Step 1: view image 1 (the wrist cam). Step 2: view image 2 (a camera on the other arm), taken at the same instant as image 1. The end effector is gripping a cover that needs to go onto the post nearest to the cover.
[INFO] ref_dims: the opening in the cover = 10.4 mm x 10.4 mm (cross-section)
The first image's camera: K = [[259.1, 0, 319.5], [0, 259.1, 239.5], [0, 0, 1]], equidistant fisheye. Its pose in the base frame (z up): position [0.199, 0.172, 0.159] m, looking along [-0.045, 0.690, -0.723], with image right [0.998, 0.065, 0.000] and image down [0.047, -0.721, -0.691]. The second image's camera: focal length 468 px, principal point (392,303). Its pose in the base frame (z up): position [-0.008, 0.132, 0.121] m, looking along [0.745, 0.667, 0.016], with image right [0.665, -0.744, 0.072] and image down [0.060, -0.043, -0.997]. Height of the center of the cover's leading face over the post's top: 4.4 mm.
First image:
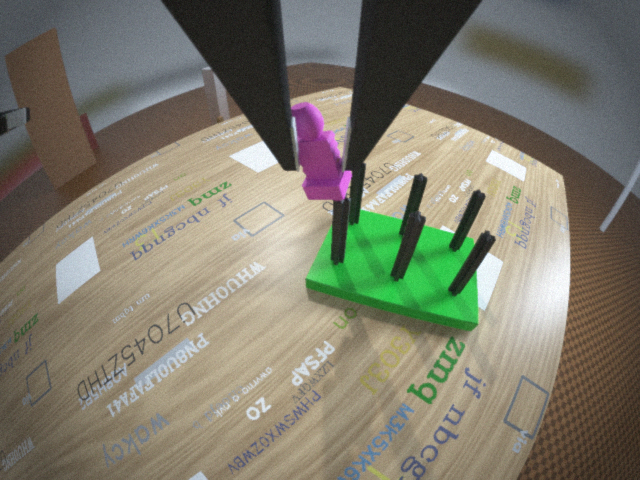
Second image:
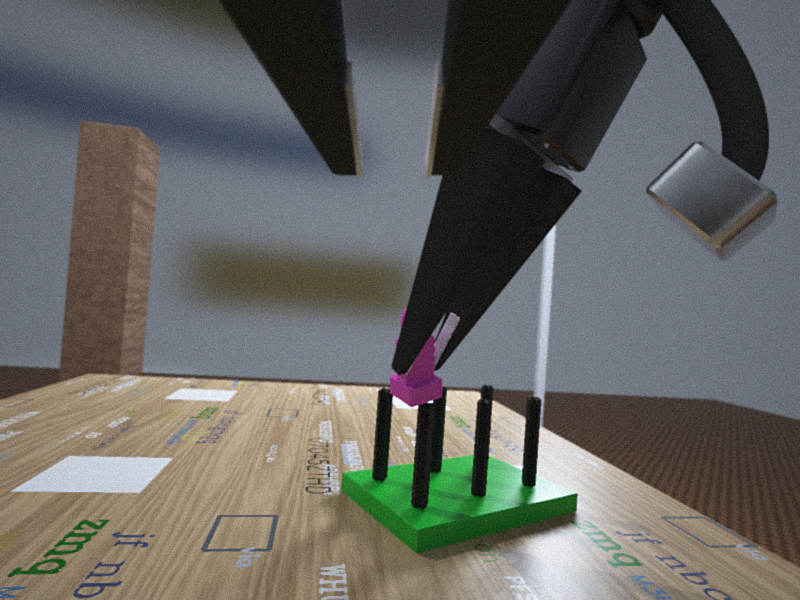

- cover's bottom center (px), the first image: (330,186)
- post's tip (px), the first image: (342,196)
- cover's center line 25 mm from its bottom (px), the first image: (317,151)
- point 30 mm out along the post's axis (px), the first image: (345,148)
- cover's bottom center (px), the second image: (415,395)
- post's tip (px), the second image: (426,402)
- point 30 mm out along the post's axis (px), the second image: (430,349)
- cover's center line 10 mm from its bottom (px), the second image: (415,378)
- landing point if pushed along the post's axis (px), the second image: (415,403)
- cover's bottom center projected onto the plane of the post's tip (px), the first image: (329,193)

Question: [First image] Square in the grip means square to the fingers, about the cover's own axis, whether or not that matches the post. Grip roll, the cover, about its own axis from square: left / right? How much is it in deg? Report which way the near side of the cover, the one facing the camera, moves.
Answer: 17.7° left

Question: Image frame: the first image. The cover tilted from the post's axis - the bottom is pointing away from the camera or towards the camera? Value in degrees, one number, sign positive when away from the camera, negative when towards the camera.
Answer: 7.6

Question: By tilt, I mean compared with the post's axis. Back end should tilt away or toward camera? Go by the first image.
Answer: away

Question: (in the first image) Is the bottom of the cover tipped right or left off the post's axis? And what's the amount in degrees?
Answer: 16.0° right

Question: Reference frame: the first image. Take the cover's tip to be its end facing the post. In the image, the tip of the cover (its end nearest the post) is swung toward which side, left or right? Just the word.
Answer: right

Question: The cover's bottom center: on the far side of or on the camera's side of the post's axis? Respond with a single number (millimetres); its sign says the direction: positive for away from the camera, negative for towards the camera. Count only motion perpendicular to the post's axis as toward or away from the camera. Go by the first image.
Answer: 2.5

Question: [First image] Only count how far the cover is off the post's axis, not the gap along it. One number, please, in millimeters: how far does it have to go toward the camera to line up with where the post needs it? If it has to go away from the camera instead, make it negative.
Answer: +2.5 mm
